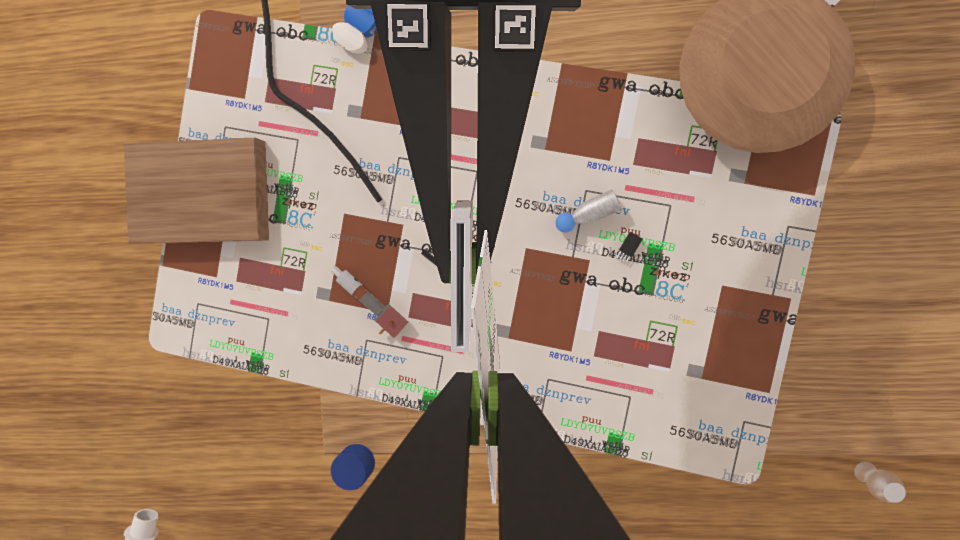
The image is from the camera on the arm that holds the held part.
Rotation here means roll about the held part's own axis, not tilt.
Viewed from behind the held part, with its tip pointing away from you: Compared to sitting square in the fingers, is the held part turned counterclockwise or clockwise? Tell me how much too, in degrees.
6 deg counterclockwise
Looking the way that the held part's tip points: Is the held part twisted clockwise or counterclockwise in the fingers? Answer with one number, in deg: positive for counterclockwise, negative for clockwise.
6
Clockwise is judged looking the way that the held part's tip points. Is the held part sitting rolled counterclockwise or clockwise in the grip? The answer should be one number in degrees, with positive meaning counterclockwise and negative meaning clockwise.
6
